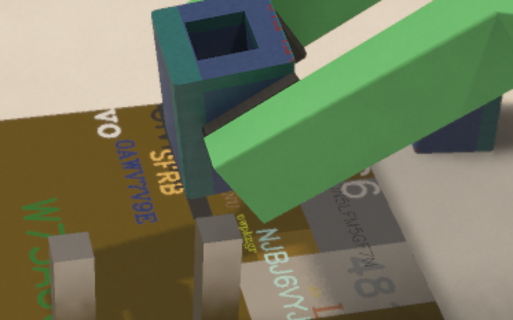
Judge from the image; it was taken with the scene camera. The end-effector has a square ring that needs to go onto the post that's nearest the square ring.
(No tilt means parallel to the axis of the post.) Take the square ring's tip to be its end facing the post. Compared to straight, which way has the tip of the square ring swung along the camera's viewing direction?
Away from the camera

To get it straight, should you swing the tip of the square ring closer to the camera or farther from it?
closer

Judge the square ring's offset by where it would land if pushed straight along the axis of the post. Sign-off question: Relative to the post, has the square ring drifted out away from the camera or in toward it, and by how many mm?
In toward the camera, 5.5 mm

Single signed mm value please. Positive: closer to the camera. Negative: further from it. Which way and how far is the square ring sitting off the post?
5.5

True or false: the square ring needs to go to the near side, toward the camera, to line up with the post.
False

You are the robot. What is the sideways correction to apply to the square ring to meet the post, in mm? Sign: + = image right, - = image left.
-1.5 mm

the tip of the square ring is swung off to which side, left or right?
right

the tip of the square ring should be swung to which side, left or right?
left
